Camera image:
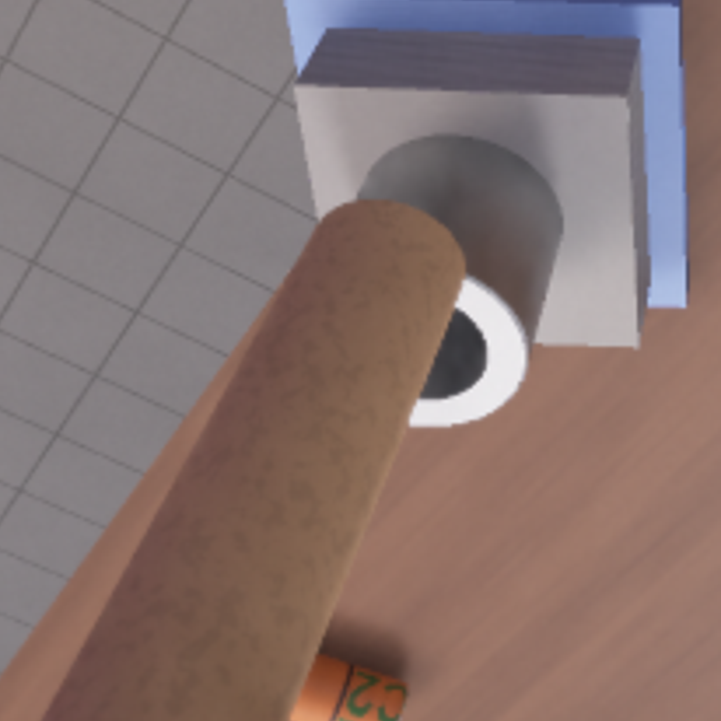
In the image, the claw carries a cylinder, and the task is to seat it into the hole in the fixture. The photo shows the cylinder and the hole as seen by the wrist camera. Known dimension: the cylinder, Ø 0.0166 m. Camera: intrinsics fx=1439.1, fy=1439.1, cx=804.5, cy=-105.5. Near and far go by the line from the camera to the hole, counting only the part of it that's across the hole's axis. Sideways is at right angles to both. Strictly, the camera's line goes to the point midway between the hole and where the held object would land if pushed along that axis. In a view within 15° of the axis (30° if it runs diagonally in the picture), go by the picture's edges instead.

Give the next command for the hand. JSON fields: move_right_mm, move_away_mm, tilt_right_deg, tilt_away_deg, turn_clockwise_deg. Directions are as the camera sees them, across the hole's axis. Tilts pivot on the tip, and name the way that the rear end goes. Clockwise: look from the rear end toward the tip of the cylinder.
{"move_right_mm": 5.9, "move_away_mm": 14.2, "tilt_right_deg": 2, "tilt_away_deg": -1, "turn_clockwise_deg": 0}

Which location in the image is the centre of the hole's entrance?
(414, 347)

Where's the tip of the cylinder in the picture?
(391, 254)

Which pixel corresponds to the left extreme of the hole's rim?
(341, 324)

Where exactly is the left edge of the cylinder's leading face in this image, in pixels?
(324, 230)

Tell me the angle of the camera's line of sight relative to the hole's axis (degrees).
48 deg

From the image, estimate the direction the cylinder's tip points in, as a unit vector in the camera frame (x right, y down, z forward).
[0.07, -0.47, 0.88]

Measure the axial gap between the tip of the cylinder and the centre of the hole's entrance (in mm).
2 mm

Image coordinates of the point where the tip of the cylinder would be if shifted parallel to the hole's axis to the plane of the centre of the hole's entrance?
(396, 242)

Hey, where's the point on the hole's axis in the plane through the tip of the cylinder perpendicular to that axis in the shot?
(409, 360)

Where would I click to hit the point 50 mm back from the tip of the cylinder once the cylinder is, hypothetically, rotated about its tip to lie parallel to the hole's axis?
(201, 714)
